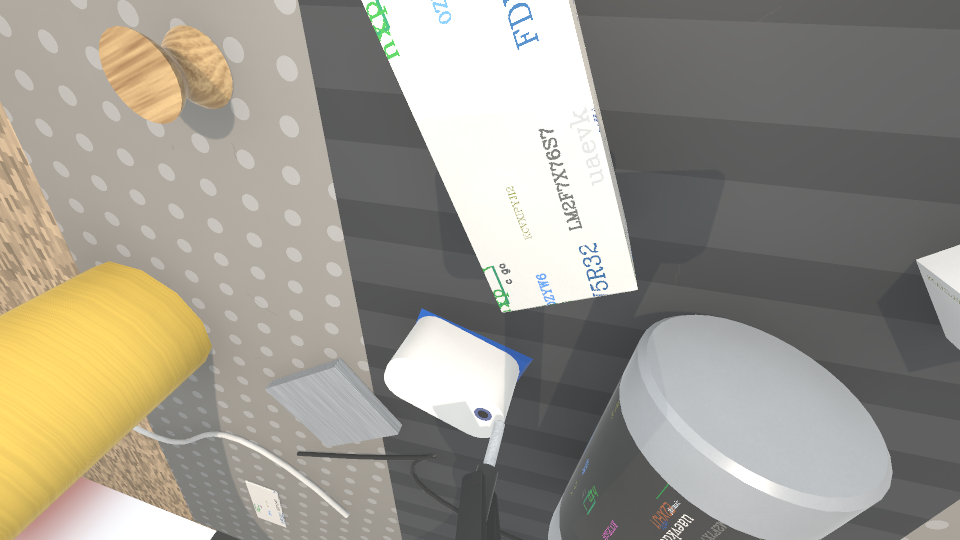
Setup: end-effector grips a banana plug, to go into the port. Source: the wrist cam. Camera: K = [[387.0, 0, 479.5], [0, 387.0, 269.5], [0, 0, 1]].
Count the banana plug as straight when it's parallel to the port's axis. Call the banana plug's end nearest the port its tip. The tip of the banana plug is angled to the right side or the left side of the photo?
It is angled to the left side.
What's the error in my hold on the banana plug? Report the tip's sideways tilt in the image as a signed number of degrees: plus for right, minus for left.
-2.4°
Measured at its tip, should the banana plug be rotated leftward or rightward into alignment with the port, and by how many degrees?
Rightward, 2.4°
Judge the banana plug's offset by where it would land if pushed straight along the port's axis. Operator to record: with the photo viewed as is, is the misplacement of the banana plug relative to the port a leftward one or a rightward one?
Rightward
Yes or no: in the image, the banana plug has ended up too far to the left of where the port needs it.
No
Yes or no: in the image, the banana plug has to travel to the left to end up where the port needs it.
Yes
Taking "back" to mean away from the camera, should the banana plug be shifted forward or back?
back
